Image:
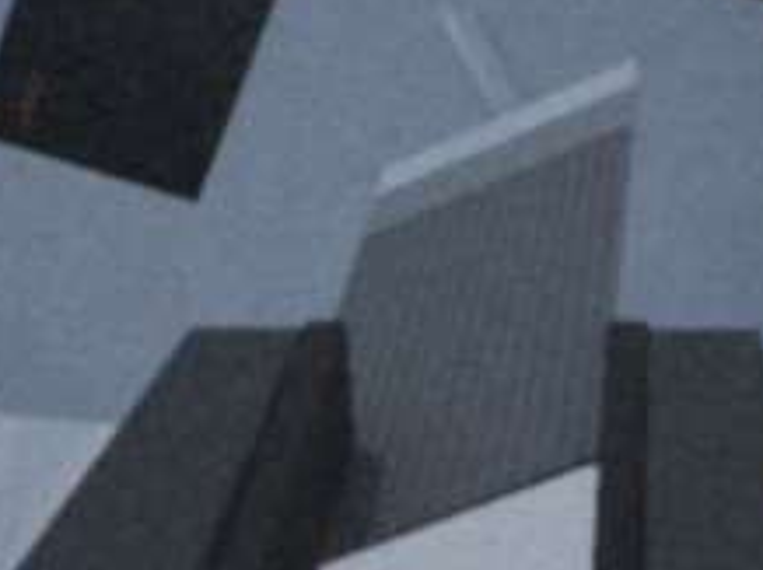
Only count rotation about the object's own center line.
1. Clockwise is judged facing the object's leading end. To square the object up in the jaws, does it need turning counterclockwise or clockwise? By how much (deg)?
26.7 deg counterclockwise
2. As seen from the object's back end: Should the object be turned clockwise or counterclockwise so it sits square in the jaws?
clockwise
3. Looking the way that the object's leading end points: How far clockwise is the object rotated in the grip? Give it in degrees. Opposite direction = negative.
-26.7
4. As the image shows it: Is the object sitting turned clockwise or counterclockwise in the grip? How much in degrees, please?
26.7 deg counterclockwise
